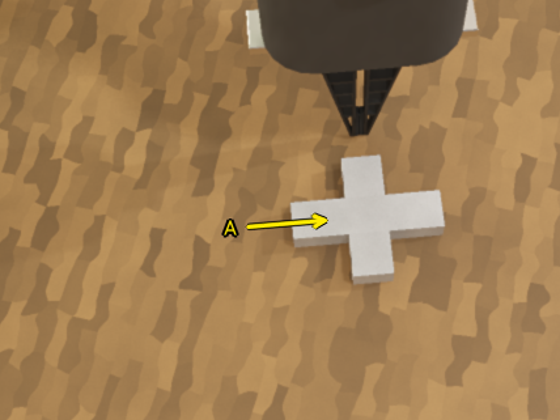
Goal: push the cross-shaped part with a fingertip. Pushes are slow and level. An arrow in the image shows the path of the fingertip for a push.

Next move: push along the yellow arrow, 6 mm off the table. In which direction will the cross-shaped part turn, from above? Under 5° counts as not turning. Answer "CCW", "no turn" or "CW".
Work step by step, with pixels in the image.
The push goes from (248, 226) to (325, 220).
In the image, it goes mostly right.
The center of mass is at (366, 218).
The push's line passes through the center of mass.
Pushing right, through the center of mass, slides it with almost no turn.
Answer: no turn
